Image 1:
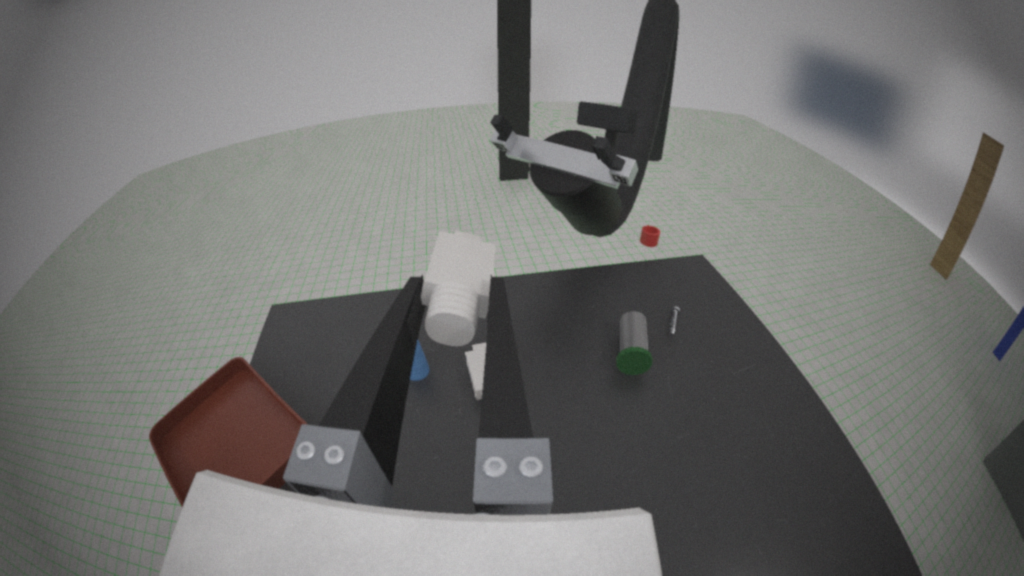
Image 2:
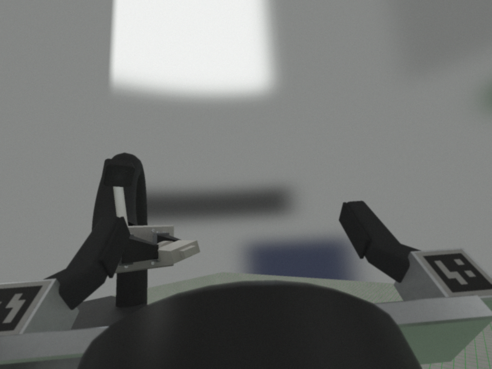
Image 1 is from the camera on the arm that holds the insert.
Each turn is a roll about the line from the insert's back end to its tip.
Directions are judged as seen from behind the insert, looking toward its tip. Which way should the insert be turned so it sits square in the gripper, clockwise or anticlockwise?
anticlockwise
